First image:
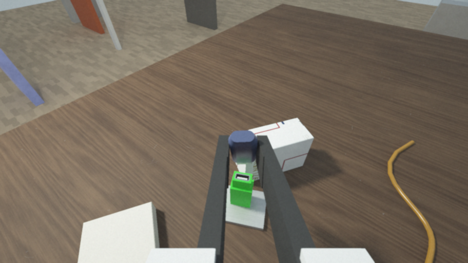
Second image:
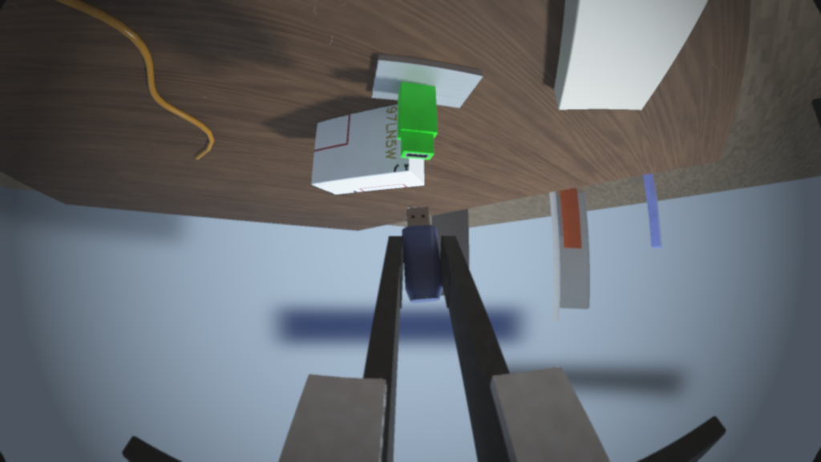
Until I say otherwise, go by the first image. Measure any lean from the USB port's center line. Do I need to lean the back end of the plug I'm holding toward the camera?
No.
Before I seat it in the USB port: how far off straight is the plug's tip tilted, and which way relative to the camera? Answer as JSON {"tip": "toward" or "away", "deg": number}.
{"tip": "away", "deg": 18}
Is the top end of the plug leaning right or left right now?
Left
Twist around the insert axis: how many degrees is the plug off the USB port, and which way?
12°, counterclockwise
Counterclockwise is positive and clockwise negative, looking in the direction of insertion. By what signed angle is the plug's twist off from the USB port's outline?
+12°
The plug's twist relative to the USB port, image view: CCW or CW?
CCW
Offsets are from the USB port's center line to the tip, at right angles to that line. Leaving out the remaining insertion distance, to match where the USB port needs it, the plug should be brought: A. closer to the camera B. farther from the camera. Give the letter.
B
